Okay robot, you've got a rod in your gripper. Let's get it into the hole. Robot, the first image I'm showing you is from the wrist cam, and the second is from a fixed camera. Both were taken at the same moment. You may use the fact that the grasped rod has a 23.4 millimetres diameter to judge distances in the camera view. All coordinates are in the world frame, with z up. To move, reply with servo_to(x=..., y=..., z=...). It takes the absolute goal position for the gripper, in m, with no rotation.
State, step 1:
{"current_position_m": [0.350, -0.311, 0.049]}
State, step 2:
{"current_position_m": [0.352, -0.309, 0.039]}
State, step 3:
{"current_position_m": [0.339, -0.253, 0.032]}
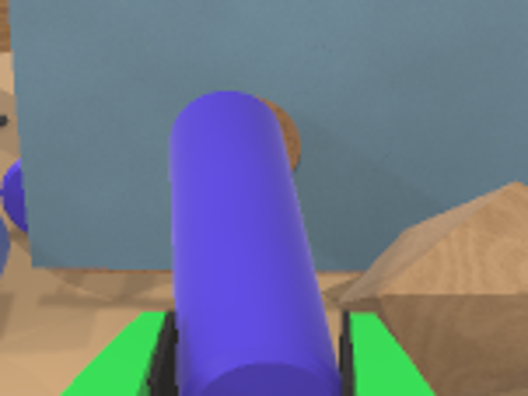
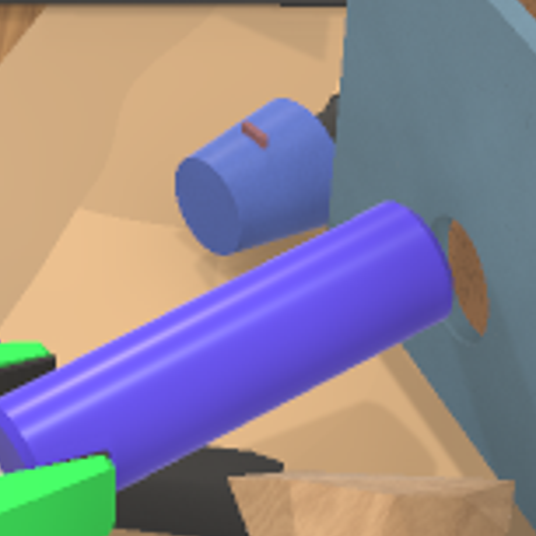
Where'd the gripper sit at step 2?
[0.352, -0.309, 0.039]
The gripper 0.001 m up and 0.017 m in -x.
servo_to(x=0.322, y=-0.253, z=0.033)
